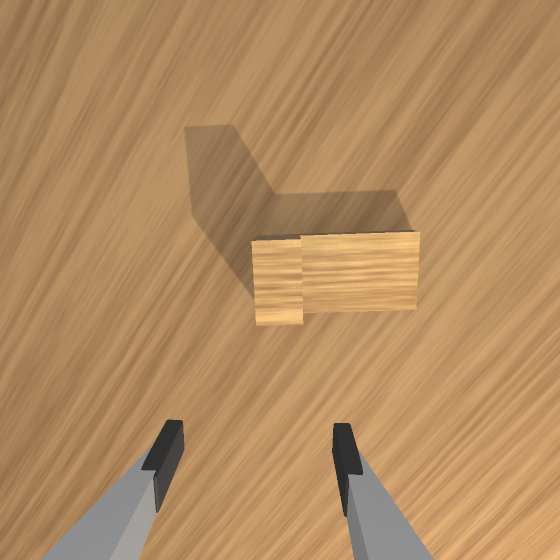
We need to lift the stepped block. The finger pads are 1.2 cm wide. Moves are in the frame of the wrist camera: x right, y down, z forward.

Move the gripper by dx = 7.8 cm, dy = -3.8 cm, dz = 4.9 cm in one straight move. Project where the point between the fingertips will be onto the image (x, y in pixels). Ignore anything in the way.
(404, 328)

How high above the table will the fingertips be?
6.2 cm

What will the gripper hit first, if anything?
Nothing
